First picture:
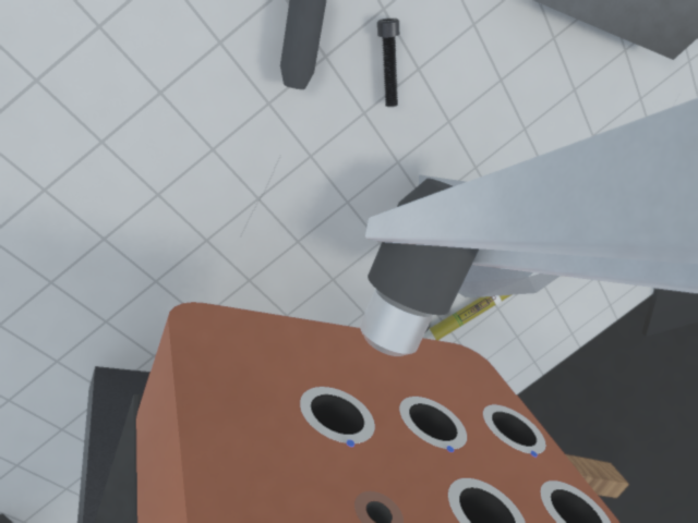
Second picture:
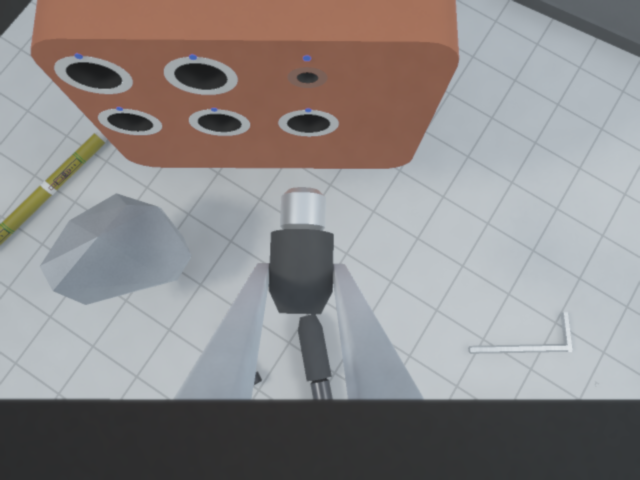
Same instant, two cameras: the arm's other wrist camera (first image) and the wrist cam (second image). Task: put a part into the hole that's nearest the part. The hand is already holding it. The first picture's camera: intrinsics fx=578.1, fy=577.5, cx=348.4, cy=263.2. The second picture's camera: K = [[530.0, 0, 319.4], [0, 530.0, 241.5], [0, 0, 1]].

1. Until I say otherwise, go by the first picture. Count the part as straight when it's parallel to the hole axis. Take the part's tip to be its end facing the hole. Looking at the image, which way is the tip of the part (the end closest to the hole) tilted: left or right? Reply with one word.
right

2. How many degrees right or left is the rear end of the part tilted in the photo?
1.7° left.

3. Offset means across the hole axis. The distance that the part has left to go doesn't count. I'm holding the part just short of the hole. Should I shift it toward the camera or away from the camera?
I should shift it away from the camera.

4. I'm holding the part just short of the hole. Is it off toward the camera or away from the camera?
It's off toward the camera.

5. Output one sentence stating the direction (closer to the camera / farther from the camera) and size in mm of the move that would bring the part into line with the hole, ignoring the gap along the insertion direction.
Move it 2 mm farther from the camera.

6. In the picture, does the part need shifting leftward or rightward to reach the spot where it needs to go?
It needs shifting leftward.

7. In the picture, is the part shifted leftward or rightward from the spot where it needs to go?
It's shifted rightward.

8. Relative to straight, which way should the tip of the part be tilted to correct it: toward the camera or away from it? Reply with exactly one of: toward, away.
away

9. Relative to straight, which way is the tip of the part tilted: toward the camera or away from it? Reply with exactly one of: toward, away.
toward

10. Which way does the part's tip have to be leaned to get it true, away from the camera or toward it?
Away
